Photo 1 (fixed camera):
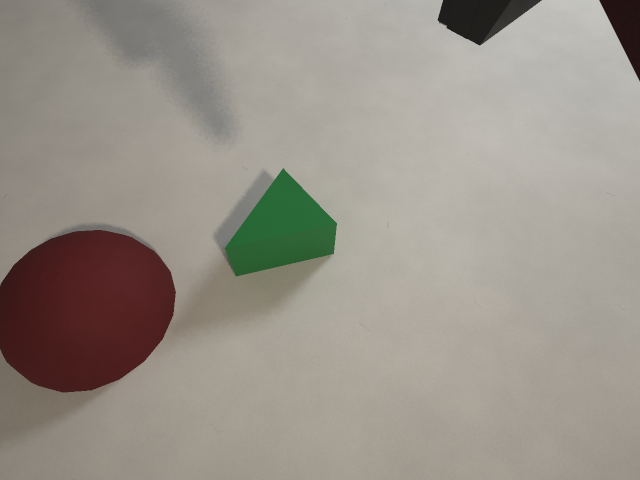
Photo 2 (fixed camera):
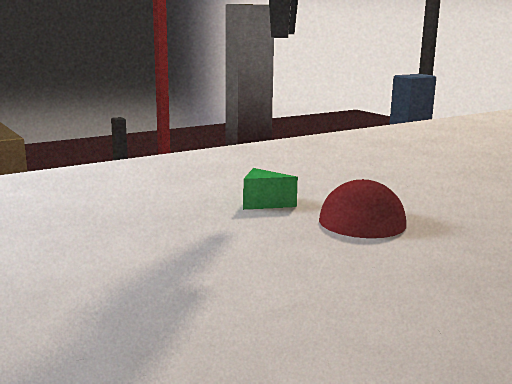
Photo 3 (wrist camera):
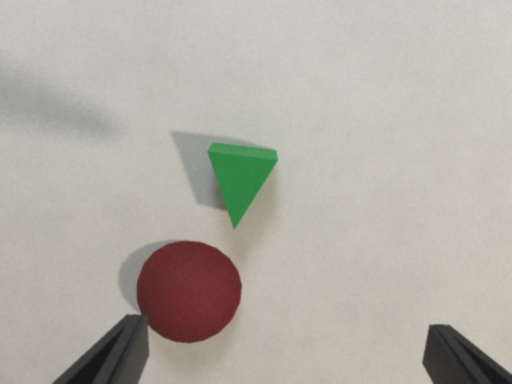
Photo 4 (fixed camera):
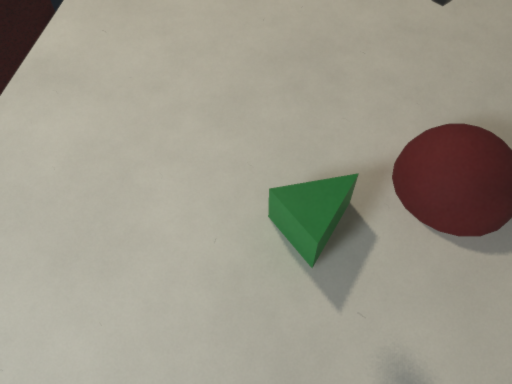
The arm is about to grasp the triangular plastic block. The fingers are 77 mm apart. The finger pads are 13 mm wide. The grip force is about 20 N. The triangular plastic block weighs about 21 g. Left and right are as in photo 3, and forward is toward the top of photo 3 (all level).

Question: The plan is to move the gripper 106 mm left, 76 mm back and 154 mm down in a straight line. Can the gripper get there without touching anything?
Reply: No.
